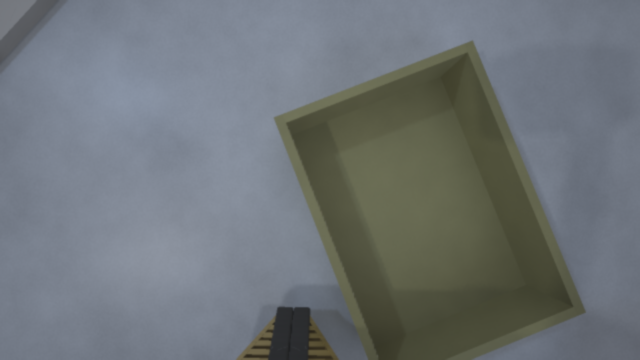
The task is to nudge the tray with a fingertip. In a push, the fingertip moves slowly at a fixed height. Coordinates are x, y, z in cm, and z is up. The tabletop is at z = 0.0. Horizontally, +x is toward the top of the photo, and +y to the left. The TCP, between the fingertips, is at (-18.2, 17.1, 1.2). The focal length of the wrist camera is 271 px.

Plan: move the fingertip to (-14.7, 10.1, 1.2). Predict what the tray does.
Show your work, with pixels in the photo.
The push goes from (294, 321) to (441, 246).
In the photo, it goes mostly right.
The center of mass is at (412, 210).
The push's line passes below the center of mass.
Pushing right, below the center of mass, turns it counterclockwise.
Answer: It slides, and turns counterclockwise by about 35° (seen from above).
